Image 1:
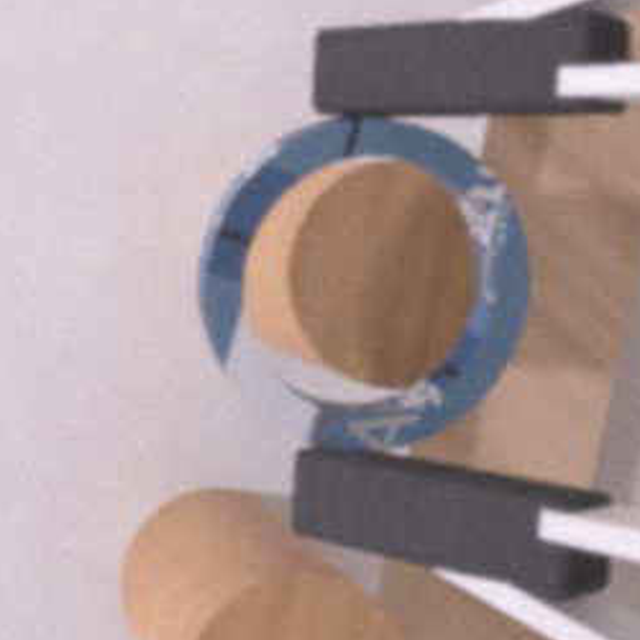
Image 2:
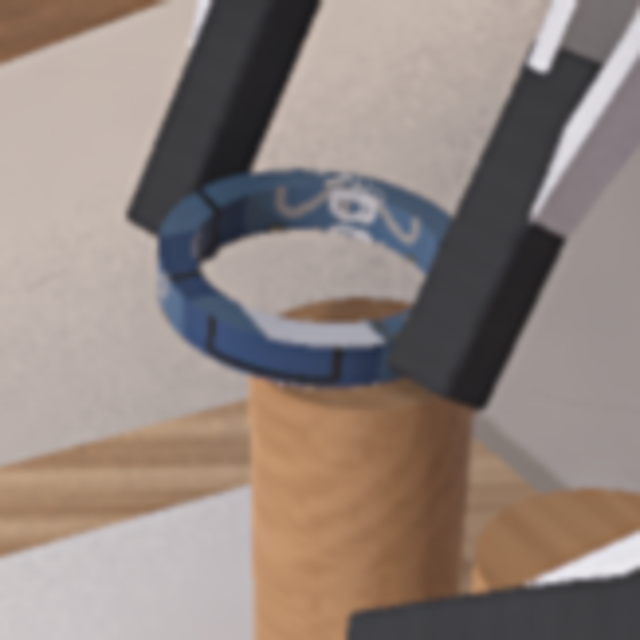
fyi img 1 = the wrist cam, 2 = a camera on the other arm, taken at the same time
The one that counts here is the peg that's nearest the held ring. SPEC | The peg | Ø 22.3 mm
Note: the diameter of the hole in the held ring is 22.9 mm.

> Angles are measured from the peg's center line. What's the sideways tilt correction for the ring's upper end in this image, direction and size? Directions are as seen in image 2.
Left, 4°
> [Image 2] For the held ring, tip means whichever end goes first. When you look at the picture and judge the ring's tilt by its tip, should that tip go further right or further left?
The tip should go further right.
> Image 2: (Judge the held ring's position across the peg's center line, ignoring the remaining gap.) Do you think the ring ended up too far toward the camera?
Yes
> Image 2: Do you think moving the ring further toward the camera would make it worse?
Yes
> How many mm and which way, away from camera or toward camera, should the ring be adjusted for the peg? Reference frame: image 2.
4.6 mm away from the camera.
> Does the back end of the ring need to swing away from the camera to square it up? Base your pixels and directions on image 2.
Yes
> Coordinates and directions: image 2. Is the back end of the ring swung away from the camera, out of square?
No
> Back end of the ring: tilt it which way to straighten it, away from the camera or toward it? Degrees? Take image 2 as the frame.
Away from the camera, 5°
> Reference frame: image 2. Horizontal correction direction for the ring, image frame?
right
